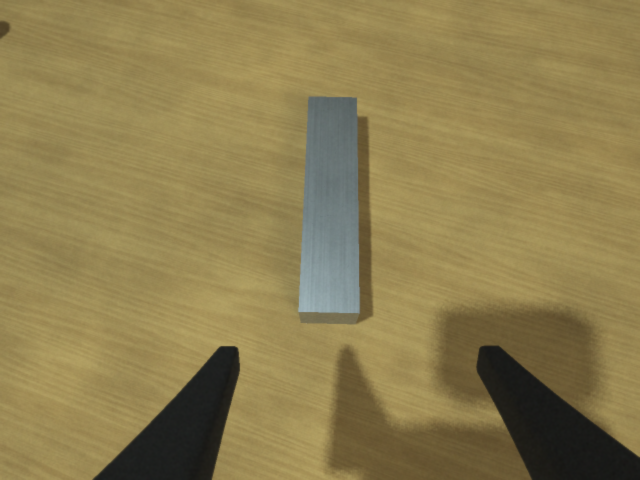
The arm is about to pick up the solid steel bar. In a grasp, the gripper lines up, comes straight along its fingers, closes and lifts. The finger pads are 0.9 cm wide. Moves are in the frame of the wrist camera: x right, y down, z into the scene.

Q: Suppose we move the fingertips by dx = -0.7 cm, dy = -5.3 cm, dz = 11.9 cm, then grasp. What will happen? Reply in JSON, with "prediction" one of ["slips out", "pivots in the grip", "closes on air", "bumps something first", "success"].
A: {"prediction": "success"}

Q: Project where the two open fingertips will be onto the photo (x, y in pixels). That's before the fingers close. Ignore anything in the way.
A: [268, 199] and [383, 198]

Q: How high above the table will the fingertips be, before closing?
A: 0.8 cm
